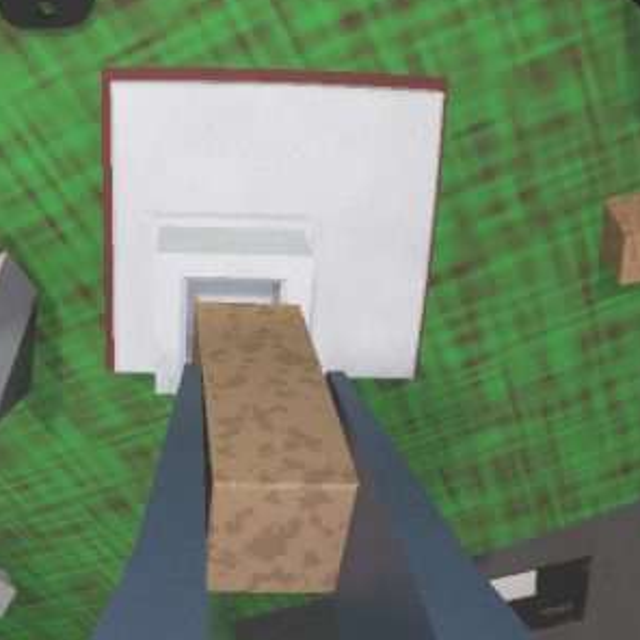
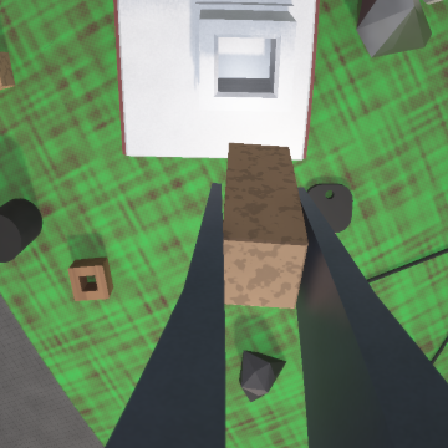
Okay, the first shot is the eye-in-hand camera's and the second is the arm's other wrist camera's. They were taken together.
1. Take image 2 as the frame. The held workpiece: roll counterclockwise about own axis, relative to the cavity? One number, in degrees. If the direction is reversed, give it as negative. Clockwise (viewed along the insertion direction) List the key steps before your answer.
Across its leading end, its midline runs from (228, 169) to (284, 173)
Matched to the cavity, that would run from (228, 170) to (284, 172)
So it's rolled about 2° clockwise
So: -2
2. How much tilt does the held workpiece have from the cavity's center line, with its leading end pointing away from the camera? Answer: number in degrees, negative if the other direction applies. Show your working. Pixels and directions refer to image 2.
Leading end at (256, 171)
30 mm back along its center line: (258, 229)
If it were straight, that would be at (264, 235)
The difference has a component of 6.5 px toward the camera
At about 3.65 px/mm, that's 6.5 / 3.65 = 1.8 mm
Its back end leans asin(1.8 / 30) = 3° that way, so its leading end points away from the camera
So: 3
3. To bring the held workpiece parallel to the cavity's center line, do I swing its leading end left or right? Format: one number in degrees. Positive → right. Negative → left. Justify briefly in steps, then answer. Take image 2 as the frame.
Leading end at (256, 171)
30 mm back along its center line: (258, 229)
If it were straight, that would be at (264, 235)
The difference has a component of 4.6 px left
At about 4.5 px/mm, that's 4.6 / 4.5 = 1.0 mm
Its back end leans asin(1.0 / 30) = 2° that way, so its leading end points right
So: -2
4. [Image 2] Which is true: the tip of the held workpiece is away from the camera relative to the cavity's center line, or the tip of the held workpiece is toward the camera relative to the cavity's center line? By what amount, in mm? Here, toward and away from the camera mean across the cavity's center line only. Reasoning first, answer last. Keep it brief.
Image 2: leading end at (256, 171), cavity at (247, 66)
Image 1: leading end at (243, 348), cavity at (232, 327)
Let g be the gap along the axis, d the offset away from image 2's camera, and s the offset to the right in image 2
s ≈ -2.4 mm
In image 2 it looks 28.3 mm out along the axis: 0.29 g + 0.96 d + 0.02 s = 28.3
In image 1 it looks 3.5 mm out along the axis: 0.4 g - 0.91 d + 0.06 s = 3.5
Solving: g = 45.2 mm, d = 15.9 mm
So: Away, 15.9 mm
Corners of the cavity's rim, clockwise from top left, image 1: (187, 282), (281, 285), (275, 370), (185, 368)
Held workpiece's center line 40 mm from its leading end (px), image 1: (272, 506)
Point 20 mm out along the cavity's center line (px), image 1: (236, 369)
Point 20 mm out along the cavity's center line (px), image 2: (250, 85)
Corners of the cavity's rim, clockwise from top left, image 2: (218, 38), (276, 39), (273, 94), (217, 93)
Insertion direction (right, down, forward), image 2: [0.11, -0.45, 0.89]
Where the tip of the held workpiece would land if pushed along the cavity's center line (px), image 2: (247, 110)
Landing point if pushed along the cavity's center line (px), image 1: (231, 255)
